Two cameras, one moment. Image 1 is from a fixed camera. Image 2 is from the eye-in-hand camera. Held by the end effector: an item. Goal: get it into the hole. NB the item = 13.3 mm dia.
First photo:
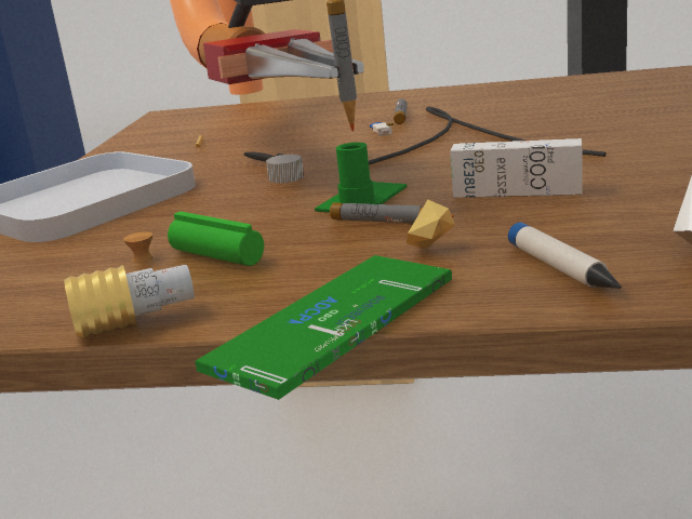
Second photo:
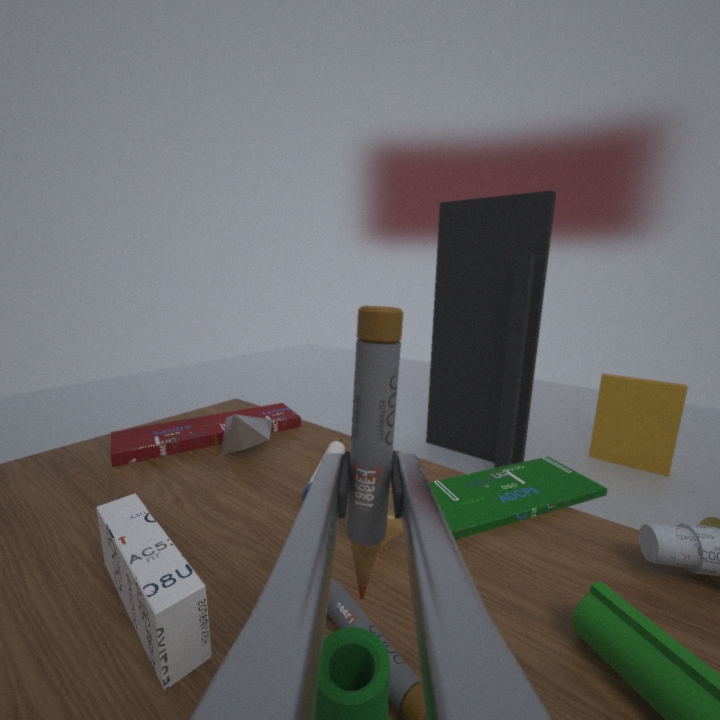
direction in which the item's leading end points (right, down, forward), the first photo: [0.13, 0.91, 0.40]
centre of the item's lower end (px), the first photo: (352, 131)

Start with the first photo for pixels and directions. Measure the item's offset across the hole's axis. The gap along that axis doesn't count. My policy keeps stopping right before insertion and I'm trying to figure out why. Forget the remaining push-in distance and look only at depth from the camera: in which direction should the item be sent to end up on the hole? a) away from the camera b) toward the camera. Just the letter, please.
a

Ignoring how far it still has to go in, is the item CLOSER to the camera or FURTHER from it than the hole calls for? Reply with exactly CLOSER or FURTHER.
CLOSER

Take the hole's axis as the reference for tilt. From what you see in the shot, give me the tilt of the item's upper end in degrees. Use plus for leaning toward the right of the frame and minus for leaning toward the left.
-2°

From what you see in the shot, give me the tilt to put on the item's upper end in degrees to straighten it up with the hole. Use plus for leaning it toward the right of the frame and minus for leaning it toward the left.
2°
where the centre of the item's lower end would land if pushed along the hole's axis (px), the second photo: (361, 632)

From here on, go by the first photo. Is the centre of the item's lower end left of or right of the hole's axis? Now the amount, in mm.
2 mm right

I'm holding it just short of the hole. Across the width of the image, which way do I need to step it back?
To the left.
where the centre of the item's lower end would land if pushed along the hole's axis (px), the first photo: (354, 149)
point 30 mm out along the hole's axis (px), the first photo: (347, 109)
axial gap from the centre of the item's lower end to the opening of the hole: 14 mm

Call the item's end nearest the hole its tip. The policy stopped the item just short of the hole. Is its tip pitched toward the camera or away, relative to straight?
Its tip is pitched away from the camera.
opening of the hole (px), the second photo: (351, 662)
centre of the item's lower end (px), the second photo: (361, 597)
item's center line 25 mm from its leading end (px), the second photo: (366, 533)
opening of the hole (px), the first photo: (351, 146)
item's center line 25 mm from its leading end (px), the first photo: (348, 99)
